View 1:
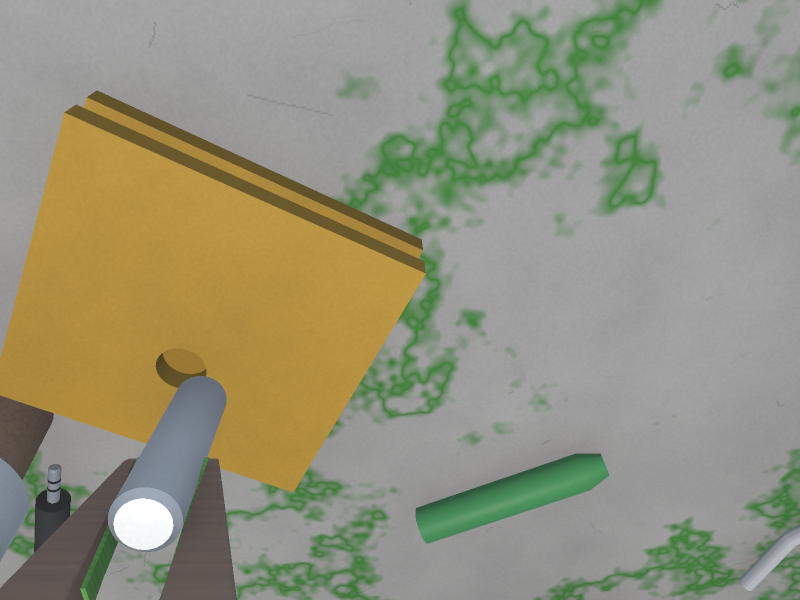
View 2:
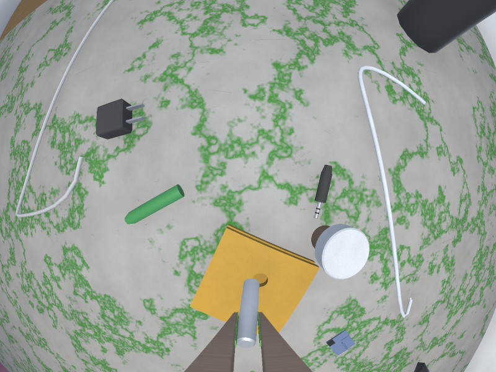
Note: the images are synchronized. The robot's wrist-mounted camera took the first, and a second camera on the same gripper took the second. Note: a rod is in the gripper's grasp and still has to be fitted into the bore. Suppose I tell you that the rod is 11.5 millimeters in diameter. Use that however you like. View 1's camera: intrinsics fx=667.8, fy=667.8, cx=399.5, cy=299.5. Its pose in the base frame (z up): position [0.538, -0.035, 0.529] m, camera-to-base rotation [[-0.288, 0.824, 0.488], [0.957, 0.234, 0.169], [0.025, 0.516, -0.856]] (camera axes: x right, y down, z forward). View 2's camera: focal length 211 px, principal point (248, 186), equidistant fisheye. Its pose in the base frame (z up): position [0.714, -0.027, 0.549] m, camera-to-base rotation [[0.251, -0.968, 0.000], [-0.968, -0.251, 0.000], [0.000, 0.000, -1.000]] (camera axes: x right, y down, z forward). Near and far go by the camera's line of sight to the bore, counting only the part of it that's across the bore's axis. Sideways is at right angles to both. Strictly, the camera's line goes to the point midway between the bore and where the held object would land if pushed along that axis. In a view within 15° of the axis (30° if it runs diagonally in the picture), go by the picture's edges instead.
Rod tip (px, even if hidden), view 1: (202, 397)
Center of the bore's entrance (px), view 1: (181, 368)
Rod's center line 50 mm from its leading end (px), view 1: (148, 514)
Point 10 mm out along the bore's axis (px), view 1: (170, 395)
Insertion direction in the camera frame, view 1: [-0.02, -0.52, 0.86]
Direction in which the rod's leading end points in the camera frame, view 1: [-0.11, -0.24, 0.96]
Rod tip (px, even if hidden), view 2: (251, 282)
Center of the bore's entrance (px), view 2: (260, 280)
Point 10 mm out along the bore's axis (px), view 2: (260, 285)
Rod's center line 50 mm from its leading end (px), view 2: (245, 340)
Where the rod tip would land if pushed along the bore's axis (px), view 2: (251, 278)
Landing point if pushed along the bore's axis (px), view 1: (210, 375)
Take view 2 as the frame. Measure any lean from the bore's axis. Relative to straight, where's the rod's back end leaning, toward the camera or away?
It's leaning away from the camera.
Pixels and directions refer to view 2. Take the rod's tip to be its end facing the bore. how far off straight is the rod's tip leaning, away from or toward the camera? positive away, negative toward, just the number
-17.0°
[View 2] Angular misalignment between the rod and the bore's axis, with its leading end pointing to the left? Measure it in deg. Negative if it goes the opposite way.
-5.8
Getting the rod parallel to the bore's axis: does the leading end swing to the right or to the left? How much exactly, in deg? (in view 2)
Left, 5.8 degrees
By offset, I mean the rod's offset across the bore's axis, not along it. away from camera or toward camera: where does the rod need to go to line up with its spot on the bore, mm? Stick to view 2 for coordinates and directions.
away from camera, 2.4 mm
